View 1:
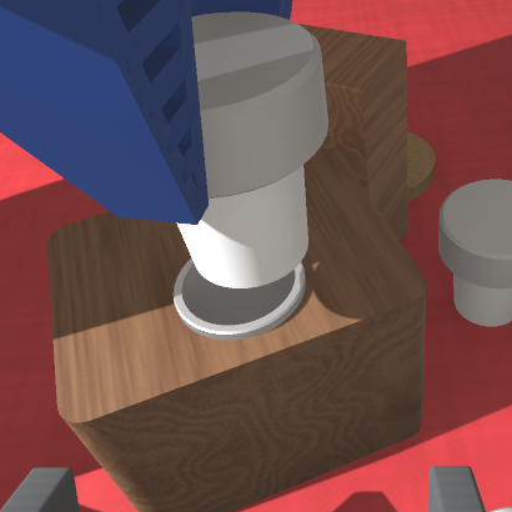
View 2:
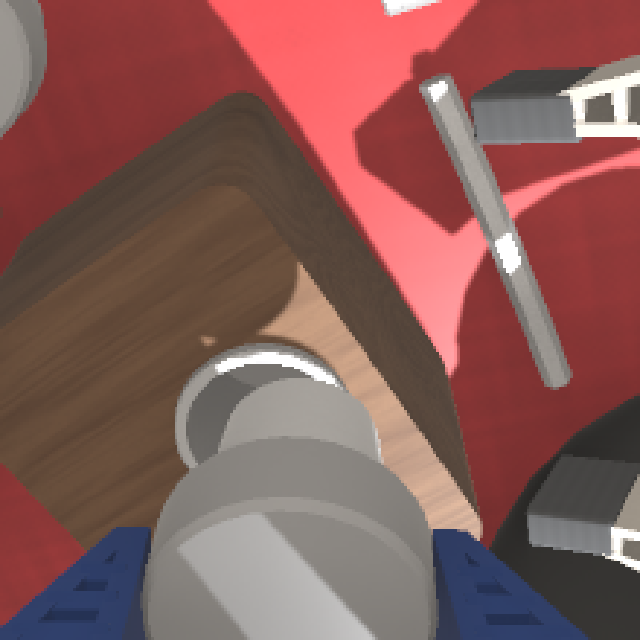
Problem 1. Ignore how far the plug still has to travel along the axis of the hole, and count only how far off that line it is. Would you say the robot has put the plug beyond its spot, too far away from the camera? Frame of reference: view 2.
No
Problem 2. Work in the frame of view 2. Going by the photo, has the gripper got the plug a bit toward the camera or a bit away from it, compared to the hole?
A bit toward the camera, 8.1 mm.
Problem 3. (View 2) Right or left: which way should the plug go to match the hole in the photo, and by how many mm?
Left, 5.3 mm
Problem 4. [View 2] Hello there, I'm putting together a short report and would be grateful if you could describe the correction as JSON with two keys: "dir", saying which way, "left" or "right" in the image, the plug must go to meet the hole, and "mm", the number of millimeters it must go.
{"dir": "left", "mm": 5.3}
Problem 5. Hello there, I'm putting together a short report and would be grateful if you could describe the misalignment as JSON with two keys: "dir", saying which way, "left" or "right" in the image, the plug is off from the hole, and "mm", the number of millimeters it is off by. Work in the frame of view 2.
{"dir": "right", "mm": 5.3}
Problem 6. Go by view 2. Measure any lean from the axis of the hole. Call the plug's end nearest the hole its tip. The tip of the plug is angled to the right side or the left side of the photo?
It is angled to the right side.
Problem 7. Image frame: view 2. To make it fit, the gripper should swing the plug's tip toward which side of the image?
Left
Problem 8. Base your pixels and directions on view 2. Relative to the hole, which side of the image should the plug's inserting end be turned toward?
Left
